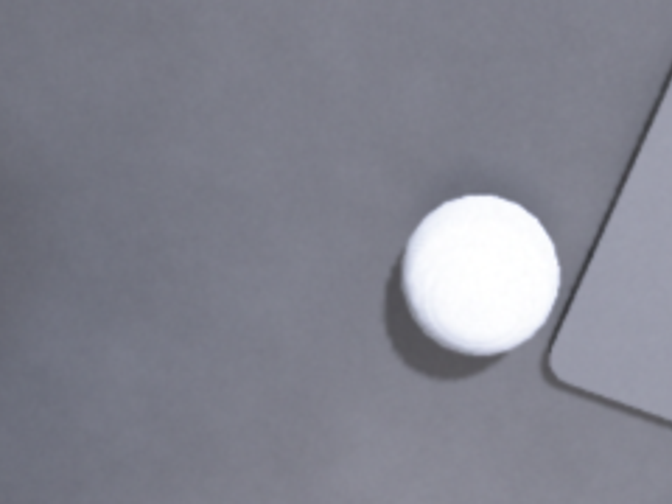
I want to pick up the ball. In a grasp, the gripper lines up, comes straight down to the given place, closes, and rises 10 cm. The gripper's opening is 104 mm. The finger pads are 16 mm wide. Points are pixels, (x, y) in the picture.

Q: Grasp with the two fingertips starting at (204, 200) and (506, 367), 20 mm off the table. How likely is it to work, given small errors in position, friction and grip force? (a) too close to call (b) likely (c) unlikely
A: c
